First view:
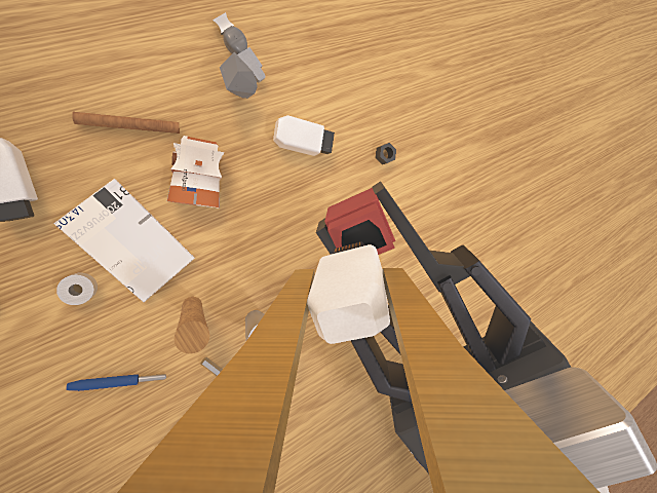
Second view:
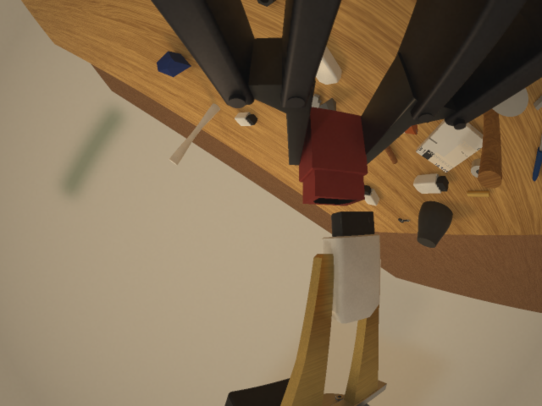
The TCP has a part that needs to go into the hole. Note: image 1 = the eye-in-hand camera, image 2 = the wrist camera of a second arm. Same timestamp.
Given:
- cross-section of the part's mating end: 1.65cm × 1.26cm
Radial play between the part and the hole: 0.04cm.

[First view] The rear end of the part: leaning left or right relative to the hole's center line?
left

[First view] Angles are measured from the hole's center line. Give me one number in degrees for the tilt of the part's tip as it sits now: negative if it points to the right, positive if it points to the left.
-3°

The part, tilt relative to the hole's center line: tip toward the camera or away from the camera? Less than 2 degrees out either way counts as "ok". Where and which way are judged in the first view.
ok

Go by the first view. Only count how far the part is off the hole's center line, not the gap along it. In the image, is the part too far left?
Yes

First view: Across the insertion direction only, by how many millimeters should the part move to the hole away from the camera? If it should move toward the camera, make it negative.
-6 mm

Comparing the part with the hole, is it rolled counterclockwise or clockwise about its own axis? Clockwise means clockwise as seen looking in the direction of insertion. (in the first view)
clockwise
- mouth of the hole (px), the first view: (361, 239)
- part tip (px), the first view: (352, 258)
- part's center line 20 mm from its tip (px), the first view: (350, 281)
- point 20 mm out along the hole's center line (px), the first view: (363, 257)
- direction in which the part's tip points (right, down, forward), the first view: [0.12, -0.35, 0.93]
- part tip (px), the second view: (349, 213)
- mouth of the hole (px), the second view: (332, 201)
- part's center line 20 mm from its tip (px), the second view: (351, 259)
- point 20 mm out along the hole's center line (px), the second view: (332, 247)
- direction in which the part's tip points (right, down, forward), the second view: [-0.02, -0.99, 0.16]
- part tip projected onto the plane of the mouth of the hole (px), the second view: (349, 200)
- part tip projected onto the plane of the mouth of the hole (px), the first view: (352, 254)
